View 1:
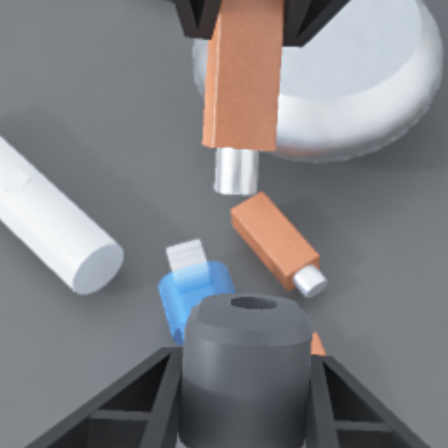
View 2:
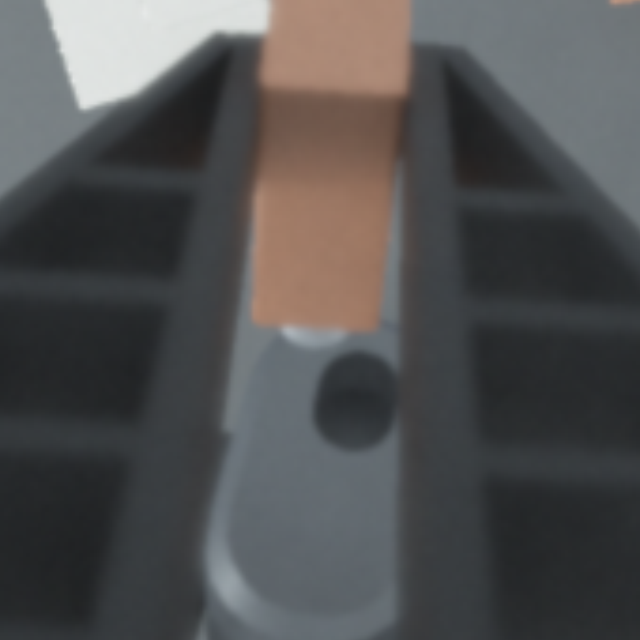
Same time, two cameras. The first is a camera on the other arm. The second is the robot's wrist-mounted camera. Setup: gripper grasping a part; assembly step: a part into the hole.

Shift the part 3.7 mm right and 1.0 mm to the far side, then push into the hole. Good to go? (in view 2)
Not yet. Turn the part 10 degrees clockwise, as seen from its tail end. Then make that move, and slide it straight in.
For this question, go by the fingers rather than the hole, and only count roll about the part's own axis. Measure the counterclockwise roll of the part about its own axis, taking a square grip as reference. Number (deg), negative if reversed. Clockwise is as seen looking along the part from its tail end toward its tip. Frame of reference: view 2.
0
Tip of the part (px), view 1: (235, 192)
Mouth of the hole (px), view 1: (254, 303)
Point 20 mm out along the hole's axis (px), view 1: (262, 163)
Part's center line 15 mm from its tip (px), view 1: (241, 83)
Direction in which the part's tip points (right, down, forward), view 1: [-0.07, 0.99, 0.11]
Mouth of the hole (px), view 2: (356, 400)
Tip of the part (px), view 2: (316, 302)
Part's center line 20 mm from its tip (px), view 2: (329, 144)
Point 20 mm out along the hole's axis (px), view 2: (372, 264)
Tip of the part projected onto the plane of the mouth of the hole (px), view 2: (308, 407)
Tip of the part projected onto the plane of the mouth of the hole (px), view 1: (228, 303)
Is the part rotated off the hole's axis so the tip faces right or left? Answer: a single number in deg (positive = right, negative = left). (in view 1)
0
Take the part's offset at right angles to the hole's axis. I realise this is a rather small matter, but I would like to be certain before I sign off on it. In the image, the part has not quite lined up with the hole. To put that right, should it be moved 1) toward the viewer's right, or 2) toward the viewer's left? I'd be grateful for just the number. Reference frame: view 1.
1
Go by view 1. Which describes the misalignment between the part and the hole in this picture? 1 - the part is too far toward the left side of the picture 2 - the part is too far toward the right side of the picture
1
